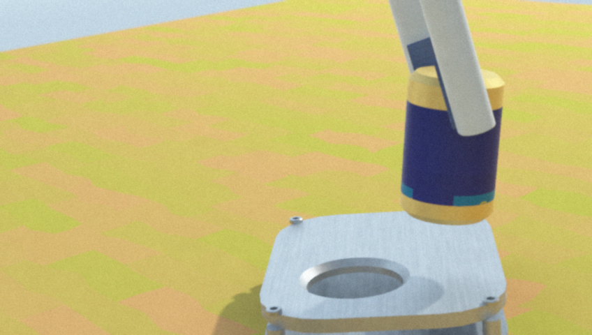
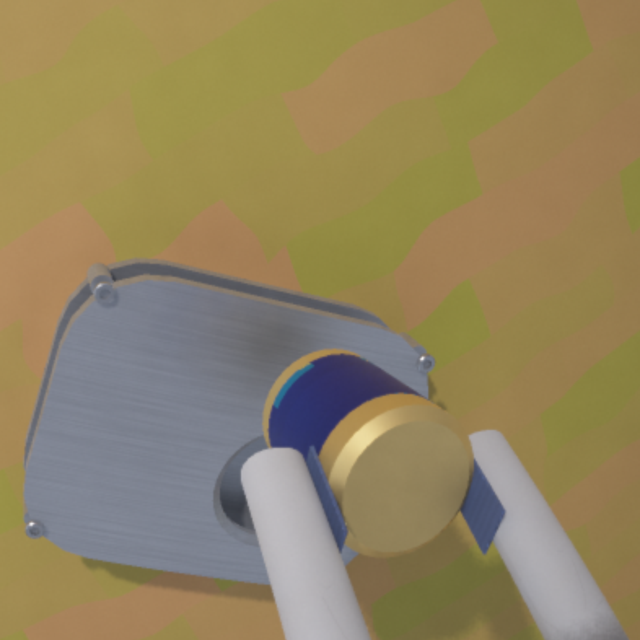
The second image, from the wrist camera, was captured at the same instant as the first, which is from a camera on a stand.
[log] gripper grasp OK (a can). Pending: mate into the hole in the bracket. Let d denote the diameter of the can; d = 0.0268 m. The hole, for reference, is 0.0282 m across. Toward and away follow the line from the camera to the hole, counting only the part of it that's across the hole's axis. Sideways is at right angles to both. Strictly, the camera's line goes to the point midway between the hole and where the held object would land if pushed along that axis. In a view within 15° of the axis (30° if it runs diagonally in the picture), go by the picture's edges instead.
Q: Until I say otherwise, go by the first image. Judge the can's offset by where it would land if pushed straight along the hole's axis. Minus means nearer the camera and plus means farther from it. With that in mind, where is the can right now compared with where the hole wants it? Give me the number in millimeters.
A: +5.4 mm
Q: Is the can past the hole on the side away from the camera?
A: Yes
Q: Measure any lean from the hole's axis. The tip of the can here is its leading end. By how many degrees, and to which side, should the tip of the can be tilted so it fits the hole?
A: 7° to the right
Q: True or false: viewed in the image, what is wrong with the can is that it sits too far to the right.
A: True
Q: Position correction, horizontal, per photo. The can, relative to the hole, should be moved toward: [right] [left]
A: Left
